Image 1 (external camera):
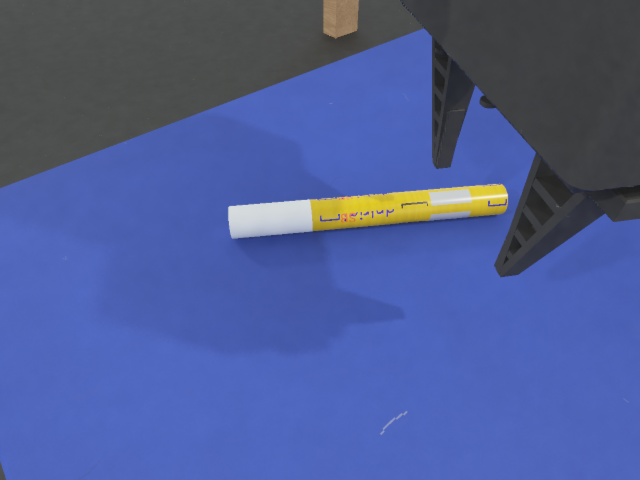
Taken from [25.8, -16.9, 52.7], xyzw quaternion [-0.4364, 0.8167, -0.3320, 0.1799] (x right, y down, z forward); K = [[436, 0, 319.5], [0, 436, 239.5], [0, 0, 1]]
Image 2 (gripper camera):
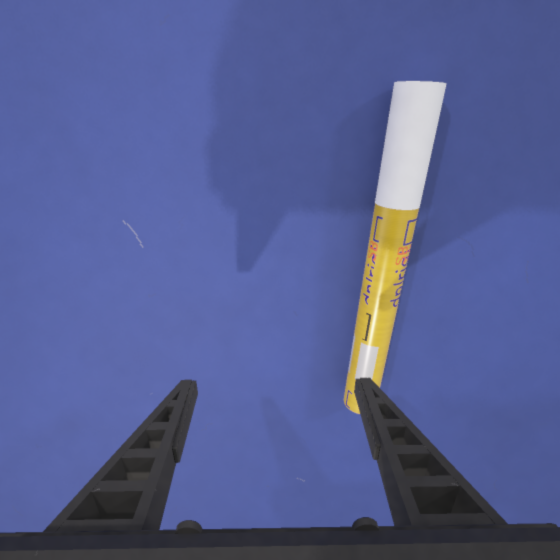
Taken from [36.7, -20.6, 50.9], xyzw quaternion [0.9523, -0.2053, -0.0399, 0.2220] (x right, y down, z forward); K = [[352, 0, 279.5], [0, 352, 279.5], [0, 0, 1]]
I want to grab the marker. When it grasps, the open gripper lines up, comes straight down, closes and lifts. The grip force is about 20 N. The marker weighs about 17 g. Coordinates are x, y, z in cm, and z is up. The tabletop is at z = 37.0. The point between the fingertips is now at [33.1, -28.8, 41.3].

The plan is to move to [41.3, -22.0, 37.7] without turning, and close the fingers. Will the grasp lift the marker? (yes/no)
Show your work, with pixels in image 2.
Open fingertips: [330, 88] and [498, 88]
Their height above the table: 0.7 cm
Way in: clear.
The fingers overlap it by 1.0 cm from their tips.
Width at the pads: 1.5 cm
Once gripped, the pads press on it head-on.
Weight: about 17 g
Center of mass: [383, 275], 6.8 cm horizontally from the middle of where it's gripped
The pads can hold that.
Answer: yes

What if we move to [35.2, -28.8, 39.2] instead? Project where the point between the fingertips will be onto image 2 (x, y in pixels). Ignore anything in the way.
[324, 331]

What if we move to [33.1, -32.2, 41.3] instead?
[311, 445]
